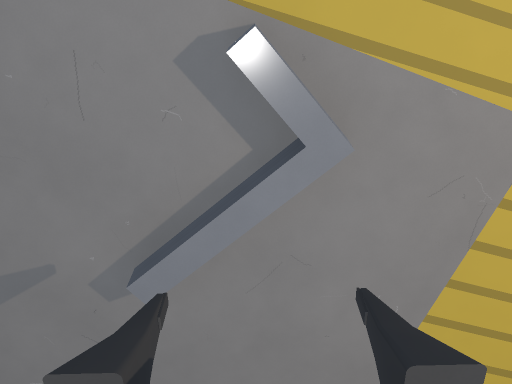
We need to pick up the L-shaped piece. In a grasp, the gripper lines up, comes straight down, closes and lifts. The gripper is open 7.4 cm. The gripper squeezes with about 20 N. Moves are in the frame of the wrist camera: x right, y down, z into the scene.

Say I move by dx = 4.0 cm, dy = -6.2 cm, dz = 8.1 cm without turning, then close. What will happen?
It's held firmly, and lifts cleanly.
